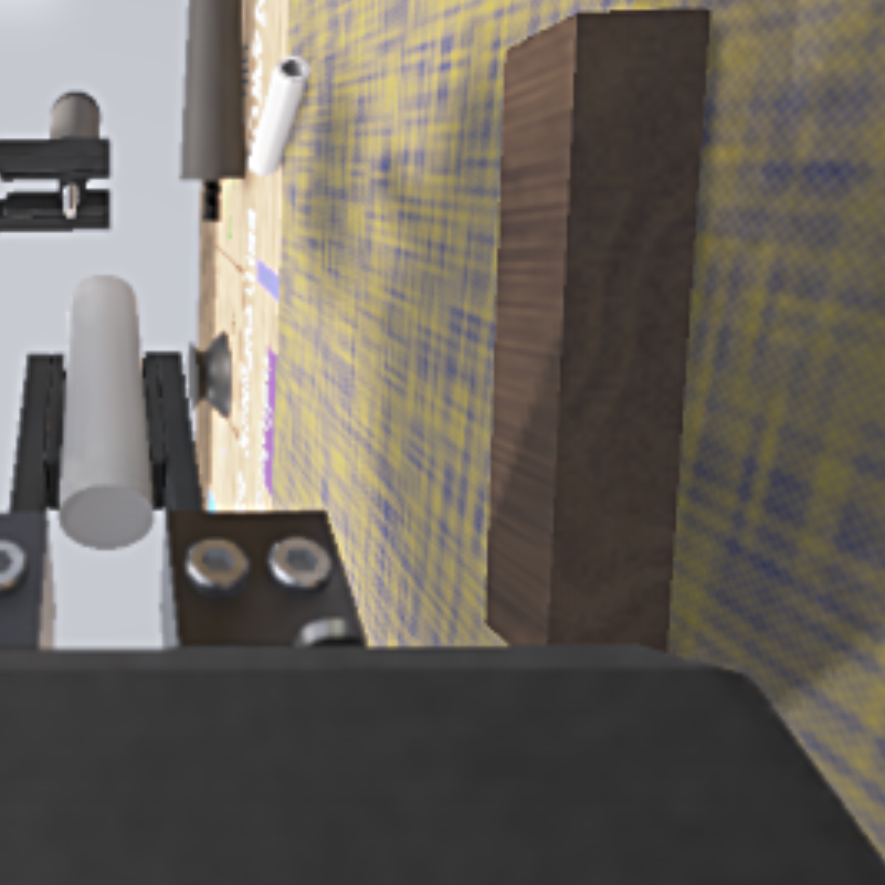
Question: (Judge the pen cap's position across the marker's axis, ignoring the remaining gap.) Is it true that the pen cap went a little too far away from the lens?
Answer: Yes
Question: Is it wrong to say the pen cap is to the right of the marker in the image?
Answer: No
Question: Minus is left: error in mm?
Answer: 6.3 mm
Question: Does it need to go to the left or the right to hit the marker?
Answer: left
